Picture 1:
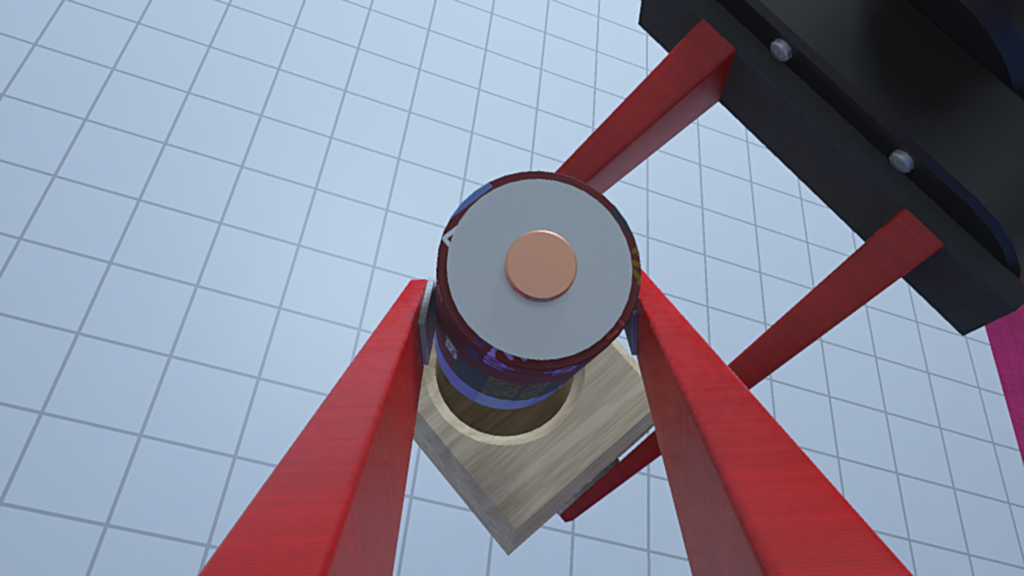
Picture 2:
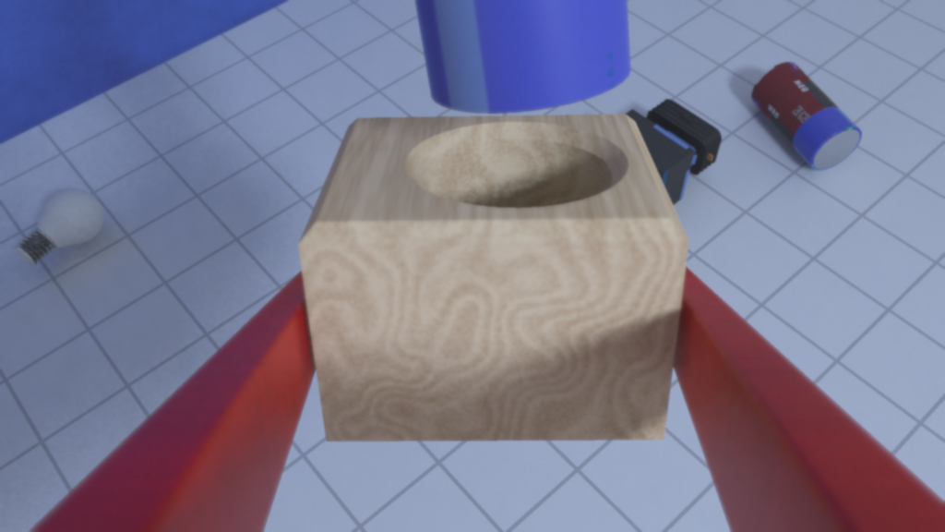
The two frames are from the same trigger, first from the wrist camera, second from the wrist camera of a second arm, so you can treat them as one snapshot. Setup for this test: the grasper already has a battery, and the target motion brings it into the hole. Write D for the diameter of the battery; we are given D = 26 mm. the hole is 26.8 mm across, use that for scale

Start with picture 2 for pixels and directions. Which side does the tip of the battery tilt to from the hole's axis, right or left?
Right
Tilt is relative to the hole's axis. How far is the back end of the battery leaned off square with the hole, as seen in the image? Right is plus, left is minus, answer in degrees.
-7°
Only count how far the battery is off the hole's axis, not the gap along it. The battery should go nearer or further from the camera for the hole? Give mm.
Further, 1 mm.
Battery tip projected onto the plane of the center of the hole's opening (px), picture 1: (504, 353)
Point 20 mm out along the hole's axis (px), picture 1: (508, 334)
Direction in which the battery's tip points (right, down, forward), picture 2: [0.14, 0.88, 0.46]
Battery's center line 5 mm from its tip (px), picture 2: (525, 44)
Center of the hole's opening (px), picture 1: (505, 364)
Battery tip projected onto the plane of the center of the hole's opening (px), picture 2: (528, 163)
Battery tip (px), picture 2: (529, 82)
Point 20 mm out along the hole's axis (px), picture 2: (516, 12)
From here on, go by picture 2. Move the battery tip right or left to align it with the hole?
Left
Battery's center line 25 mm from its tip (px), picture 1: (520, 308)
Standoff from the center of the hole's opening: 11 mm
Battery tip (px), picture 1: (506, 336)
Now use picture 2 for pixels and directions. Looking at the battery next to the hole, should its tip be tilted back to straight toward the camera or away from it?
Its tip should be tilted back away from the camera.
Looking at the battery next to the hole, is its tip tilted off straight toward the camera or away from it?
Its tip is tilted off toward the camera.
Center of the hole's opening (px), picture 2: (515, 159)
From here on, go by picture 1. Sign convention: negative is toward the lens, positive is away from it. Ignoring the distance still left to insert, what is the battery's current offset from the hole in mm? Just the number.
2
